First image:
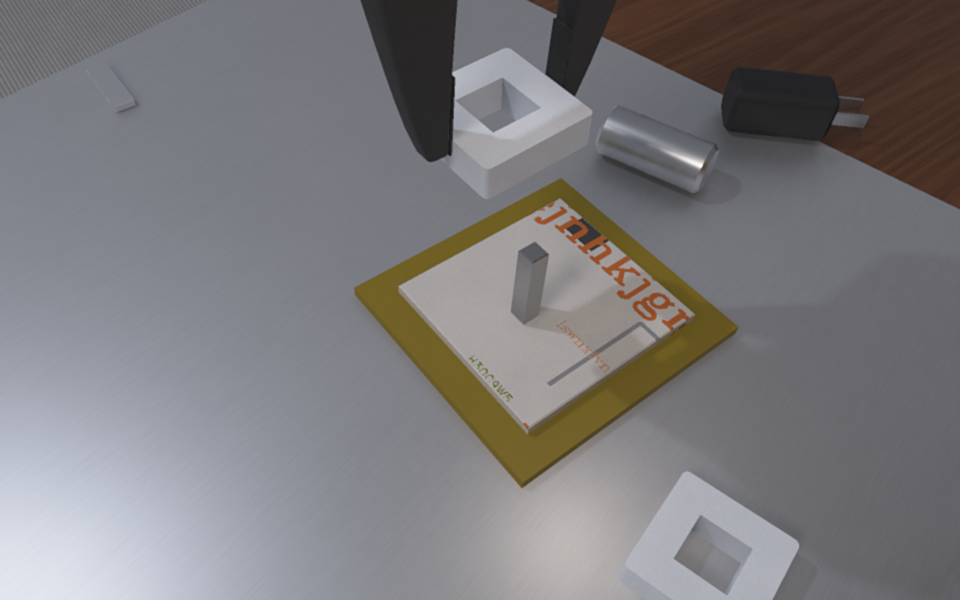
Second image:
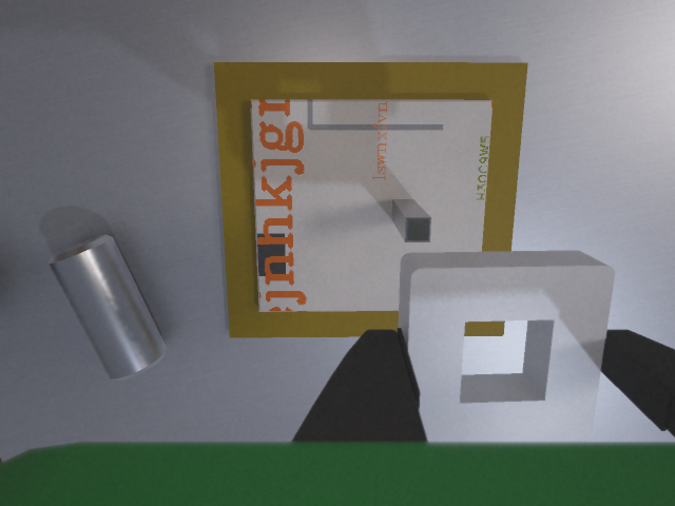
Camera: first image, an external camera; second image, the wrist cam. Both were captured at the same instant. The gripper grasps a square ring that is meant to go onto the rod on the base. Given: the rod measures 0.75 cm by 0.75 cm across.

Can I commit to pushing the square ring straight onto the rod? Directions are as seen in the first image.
No. Move the square ring 16.0 mm right and 4.5 mm toward the camera. Then slide it straight on.
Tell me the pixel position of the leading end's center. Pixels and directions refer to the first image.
(496, 135)
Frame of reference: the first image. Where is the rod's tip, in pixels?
(533, 251)
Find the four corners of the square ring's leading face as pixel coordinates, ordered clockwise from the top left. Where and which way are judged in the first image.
(404, 127), (506, 77), (590, 143), (485, 201)
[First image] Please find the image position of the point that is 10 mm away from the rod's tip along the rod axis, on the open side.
(537, 231)
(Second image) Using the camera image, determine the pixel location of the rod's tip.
(418, 230)
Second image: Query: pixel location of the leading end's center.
(486, 337)
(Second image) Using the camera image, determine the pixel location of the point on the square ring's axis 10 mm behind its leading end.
(503, 358)
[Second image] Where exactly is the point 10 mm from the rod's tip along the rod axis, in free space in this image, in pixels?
(424, 238)
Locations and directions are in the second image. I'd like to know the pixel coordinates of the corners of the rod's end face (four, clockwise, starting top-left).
(408, 219), (429, 219), (428, 240), (407, 241)
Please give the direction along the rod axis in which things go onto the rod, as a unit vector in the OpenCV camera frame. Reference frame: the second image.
[-0.02, -0.26, 0.97]
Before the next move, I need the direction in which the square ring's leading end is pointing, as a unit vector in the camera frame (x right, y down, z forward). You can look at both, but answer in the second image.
[-0.06, -0.26, 0.96]
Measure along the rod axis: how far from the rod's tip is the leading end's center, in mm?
44.3 mm
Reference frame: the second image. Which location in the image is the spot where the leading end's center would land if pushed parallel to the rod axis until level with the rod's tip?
(443, 276)
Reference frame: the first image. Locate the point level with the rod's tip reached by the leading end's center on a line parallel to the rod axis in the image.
(488, 236)
